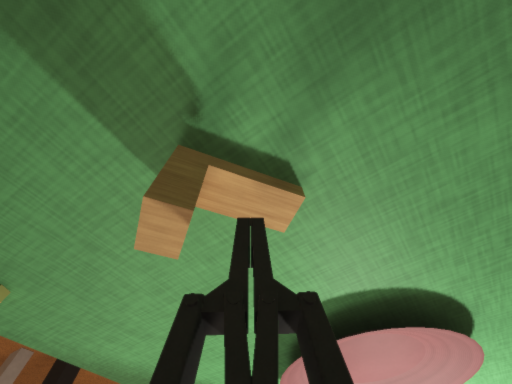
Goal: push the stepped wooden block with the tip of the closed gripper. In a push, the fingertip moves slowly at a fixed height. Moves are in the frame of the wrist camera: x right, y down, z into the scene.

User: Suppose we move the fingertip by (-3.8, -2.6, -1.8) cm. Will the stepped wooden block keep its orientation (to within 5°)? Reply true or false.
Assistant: false
